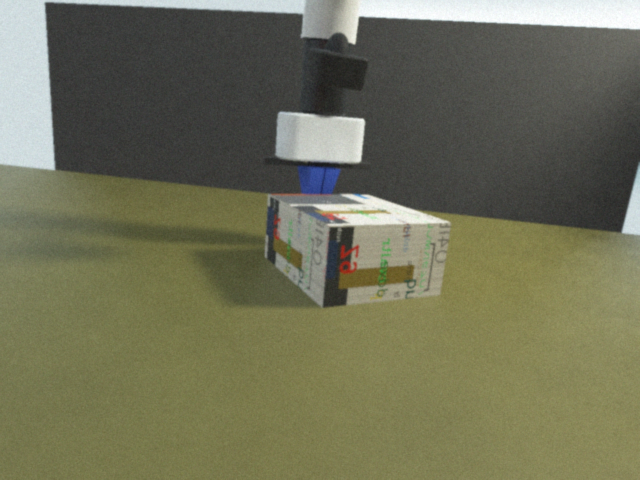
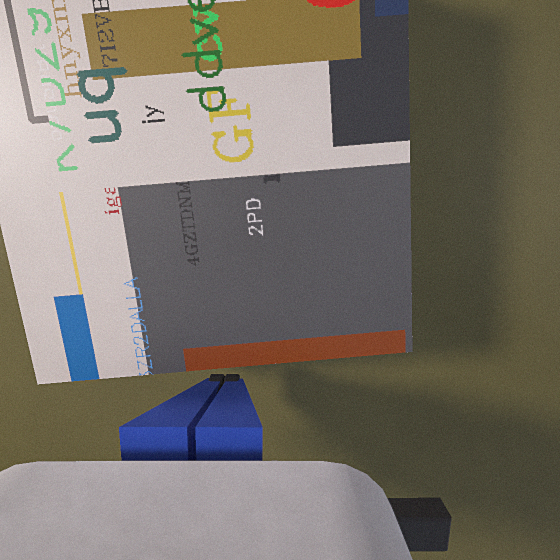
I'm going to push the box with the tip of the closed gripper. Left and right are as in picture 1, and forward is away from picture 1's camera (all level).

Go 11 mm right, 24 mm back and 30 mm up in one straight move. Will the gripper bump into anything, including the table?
Yes.
